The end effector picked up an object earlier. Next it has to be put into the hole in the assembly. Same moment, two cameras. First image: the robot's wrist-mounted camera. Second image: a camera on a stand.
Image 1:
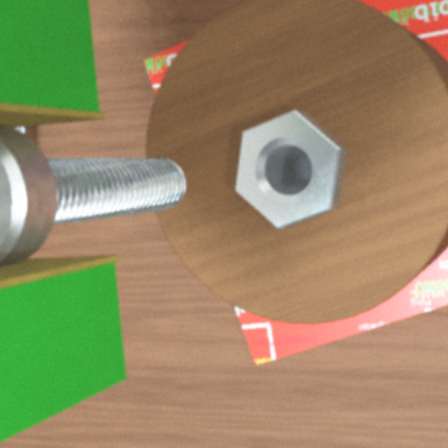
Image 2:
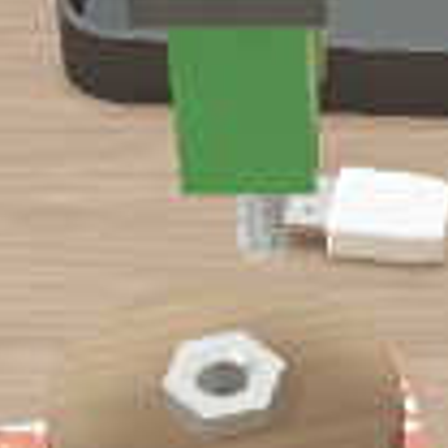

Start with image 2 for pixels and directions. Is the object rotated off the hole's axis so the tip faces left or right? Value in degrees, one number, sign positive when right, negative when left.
0
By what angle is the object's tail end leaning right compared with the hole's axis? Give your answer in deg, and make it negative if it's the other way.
0
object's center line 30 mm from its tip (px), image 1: [36, 192]
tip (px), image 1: [163, 183]
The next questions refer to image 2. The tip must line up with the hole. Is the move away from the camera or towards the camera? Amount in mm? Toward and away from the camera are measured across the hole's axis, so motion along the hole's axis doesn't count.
away, 0.7 mm
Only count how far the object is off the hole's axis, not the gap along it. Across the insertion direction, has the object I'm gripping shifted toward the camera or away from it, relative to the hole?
It has shifted toward the camera.
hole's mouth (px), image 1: [285, 170]
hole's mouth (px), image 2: [223, 373]
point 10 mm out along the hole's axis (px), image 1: [266, 172]
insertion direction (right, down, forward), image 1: [0.26, -0.14, 0.95]
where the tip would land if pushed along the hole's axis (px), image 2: [272, 372]
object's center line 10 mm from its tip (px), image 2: [260, 201]
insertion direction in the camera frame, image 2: [0.04, 0.81, 0.59]
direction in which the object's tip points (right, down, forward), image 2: [0.04, 0.80, 0.60]
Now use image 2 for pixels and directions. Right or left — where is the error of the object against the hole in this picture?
Right
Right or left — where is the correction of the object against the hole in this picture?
Left
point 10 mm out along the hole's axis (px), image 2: [219, 331]
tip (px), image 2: [263, 244]
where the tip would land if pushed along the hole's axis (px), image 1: [242, 175]
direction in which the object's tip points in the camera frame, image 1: [0.27, -0.12, 0.96]
